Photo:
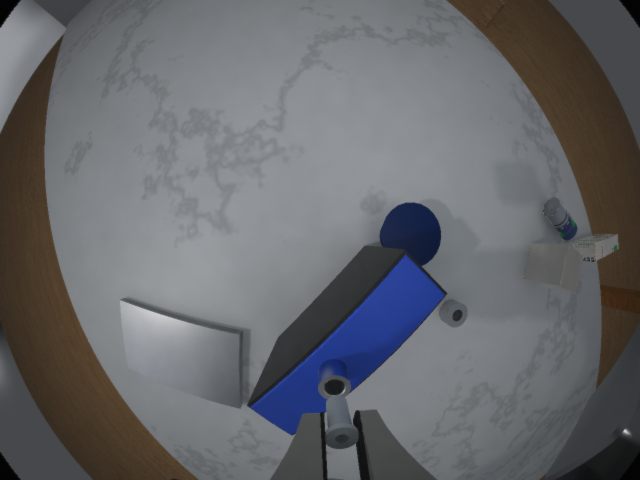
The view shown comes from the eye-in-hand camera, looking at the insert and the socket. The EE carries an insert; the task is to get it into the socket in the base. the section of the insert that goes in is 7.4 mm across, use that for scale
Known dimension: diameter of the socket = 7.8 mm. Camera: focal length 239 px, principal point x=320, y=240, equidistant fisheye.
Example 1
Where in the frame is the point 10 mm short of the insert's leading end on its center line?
x=339, y=421
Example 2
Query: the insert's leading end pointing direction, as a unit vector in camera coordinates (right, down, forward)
[-0.03, 0.02, 1.00]
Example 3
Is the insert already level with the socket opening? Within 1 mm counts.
no
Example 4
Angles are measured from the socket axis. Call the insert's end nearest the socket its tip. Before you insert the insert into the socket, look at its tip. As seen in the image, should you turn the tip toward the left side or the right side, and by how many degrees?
The right side, 2.3 degrees
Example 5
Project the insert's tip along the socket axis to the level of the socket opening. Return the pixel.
x=335, y=389
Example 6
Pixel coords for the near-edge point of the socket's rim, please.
x=333, y=380
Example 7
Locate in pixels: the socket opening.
x=334, y=388
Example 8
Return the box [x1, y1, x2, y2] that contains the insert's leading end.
[325, 395, 346, 410]
